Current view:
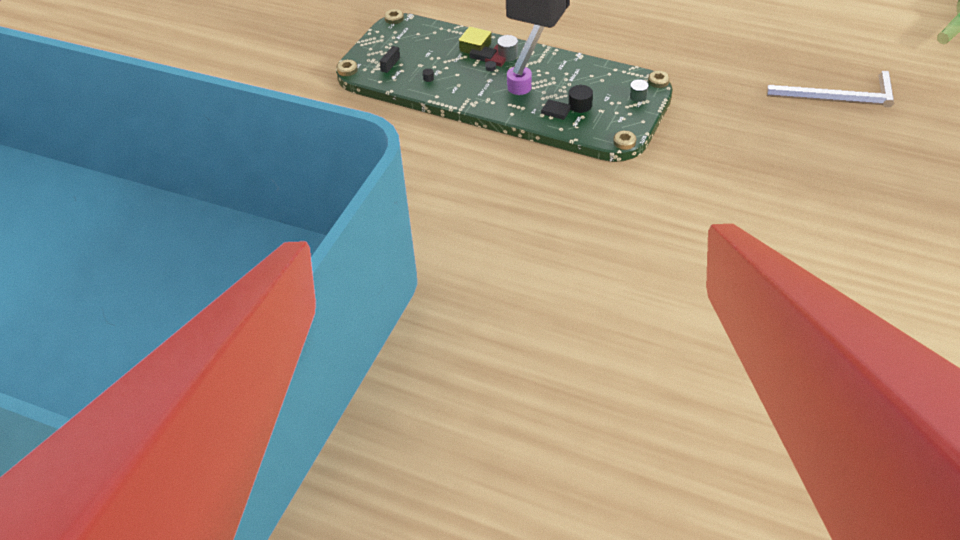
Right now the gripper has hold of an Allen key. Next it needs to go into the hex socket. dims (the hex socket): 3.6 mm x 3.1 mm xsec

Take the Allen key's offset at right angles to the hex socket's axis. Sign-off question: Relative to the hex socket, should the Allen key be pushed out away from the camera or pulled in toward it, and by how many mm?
Out away from the camera, 1.8 mm

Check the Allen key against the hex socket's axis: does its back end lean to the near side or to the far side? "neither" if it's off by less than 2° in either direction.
far side

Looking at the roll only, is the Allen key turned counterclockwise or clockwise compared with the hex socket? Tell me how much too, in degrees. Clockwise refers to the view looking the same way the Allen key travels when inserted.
Hard to tell from this view: somewhere between 3° counterclockwise and 38° counterclockwise. A closer look or another angle would help.

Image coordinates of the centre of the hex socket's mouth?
[519, 73]

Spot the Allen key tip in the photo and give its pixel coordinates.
[516, 72]

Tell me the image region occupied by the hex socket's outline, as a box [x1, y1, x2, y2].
[513, 70, 524, 76]

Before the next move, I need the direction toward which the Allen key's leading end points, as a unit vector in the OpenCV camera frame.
[-0.40, 0.79, 0.46]

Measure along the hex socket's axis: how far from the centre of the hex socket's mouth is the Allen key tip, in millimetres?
1.6 mm

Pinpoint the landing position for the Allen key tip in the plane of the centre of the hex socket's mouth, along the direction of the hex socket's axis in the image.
[517, 77]

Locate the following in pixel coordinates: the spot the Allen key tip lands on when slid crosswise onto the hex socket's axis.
[519, 69]
